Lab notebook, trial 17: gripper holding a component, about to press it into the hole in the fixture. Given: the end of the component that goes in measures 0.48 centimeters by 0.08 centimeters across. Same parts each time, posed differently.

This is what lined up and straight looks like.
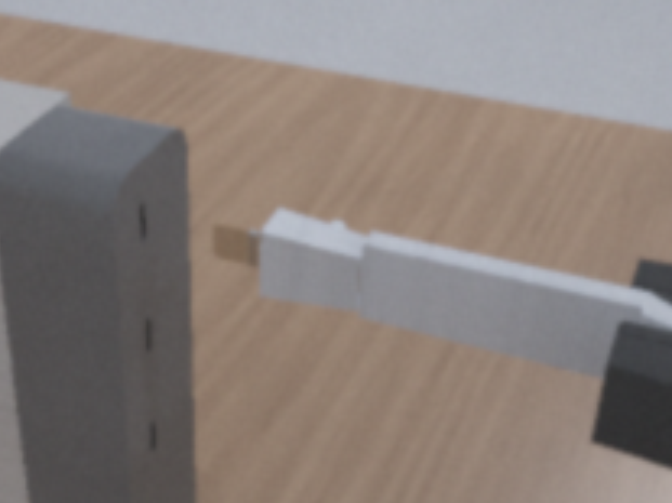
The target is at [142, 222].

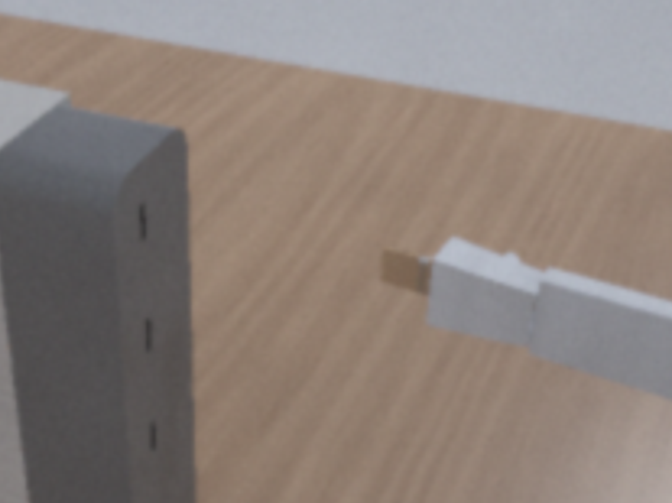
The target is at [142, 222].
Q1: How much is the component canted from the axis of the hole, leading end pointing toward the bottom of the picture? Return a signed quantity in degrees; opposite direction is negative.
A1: -3.8
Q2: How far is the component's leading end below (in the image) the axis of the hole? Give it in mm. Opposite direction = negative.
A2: -1.7
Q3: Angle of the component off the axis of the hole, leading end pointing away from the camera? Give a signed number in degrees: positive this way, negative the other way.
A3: 6.1
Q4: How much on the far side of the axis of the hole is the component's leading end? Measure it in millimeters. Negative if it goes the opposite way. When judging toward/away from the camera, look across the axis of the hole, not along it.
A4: 7.2
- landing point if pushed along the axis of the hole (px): [169, 214]

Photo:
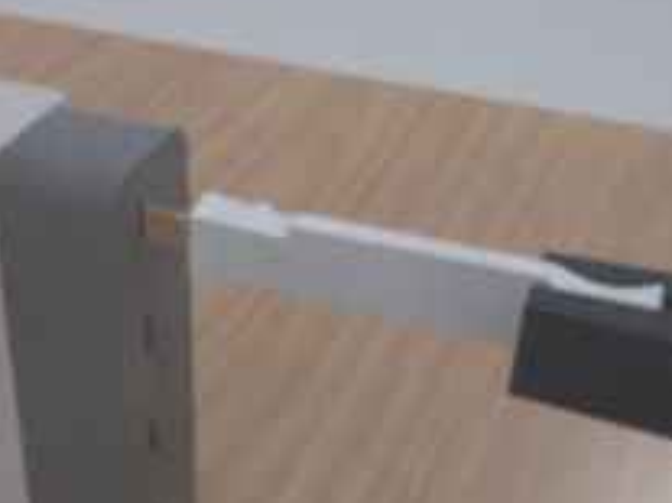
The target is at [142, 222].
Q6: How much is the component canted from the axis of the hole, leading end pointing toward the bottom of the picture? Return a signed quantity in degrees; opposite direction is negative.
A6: 1.2
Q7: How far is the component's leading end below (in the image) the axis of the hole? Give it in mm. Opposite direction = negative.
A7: 0.1
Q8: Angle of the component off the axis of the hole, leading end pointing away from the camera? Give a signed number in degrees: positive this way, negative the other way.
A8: -4.1
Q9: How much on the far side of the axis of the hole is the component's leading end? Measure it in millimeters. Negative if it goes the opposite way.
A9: 0.1
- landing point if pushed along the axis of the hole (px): [143, 223]

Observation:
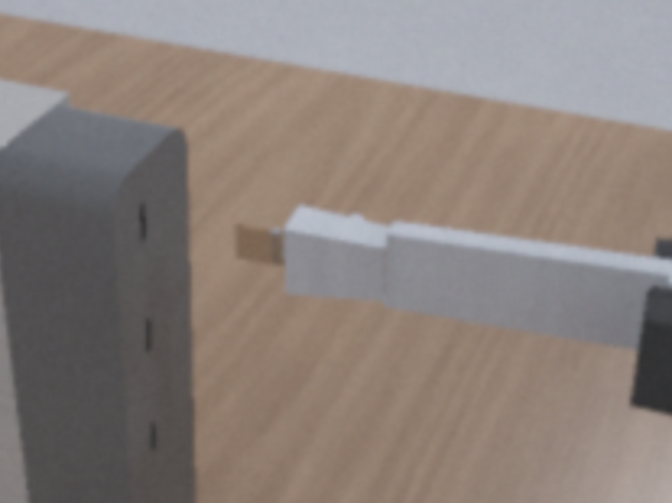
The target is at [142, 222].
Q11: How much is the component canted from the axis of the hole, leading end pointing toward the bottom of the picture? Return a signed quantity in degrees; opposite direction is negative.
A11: 4.2
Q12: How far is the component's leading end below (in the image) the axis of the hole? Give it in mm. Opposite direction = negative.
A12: -0.4
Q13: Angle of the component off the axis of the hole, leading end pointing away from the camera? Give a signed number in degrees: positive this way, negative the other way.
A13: -1.2
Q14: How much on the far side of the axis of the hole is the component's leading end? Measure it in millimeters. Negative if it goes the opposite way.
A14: 2.2
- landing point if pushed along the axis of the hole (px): [151, 220]

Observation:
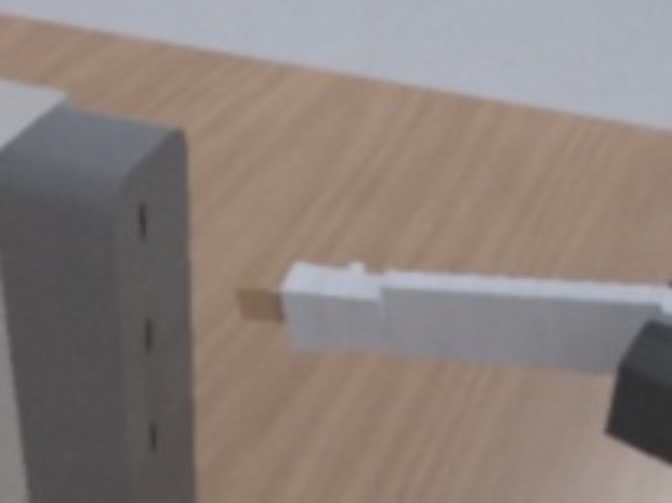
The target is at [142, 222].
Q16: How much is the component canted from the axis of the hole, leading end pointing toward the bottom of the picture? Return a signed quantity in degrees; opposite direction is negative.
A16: 9.6
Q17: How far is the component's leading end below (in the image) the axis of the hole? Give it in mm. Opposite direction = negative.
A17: 6.5
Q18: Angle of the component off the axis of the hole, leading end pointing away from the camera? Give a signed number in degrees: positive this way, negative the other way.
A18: 4.1
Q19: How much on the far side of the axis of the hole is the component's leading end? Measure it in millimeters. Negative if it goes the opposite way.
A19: 5.1
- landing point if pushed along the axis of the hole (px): [146, 278]

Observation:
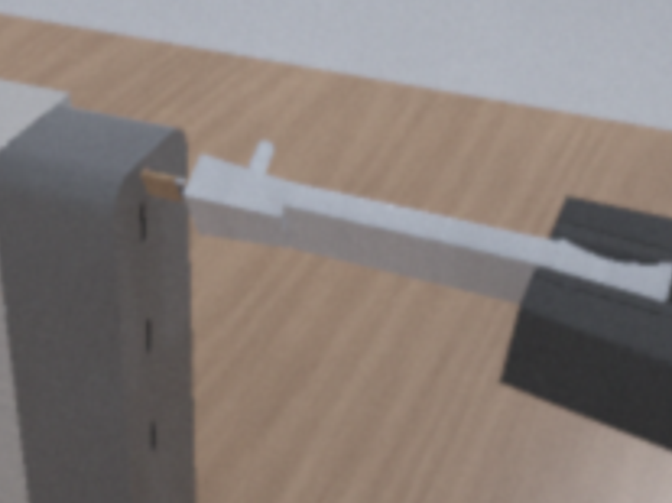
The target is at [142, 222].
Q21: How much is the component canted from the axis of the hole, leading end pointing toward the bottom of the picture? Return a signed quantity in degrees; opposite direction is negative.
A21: -0.7
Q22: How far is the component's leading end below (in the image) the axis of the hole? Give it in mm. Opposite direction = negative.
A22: -4.7
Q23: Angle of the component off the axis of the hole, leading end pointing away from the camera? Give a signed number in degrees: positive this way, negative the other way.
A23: -1.6
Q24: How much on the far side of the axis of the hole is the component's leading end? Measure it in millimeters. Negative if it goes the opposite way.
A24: -3.1
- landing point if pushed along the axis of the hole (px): [141, 181]

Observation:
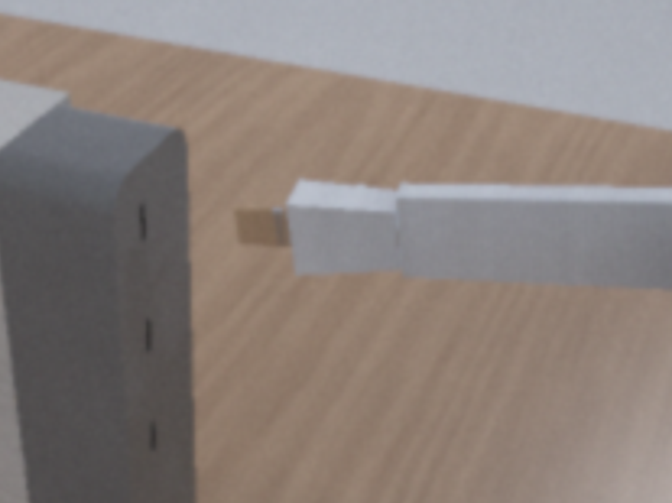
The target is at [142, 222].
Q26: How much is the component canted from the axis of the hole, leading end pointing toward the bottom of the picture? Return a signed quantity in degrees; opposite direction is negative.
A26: 10.5
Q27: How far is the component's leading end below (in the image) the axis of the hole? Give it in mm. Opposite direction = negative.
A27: -2.1
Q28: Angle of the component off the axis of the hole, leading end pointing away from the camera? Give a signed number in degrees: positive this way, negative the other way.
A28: -0.6
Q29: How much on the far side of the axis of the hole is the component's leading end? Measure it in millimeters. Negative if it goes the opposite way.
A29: -5.4
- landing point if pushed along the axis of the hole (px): [128, 200]

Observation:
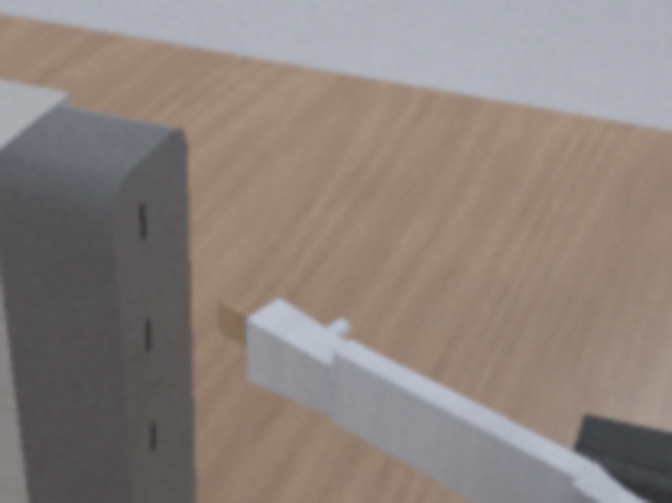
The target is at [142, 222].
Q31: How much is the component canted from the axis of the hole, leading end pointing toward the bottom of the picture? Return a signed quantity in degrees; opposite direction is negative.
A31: -10.5
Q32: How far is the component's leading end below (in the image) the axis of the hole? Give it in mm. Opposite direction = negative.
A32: 8.7
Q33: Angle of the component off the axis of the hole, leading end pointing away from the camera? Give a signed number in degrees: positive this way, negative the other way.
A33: 15.6
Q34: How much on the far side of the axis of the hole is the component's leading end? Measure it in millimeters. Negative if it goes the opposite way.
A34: 5.4
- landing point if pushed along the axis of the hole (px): [143, 295]
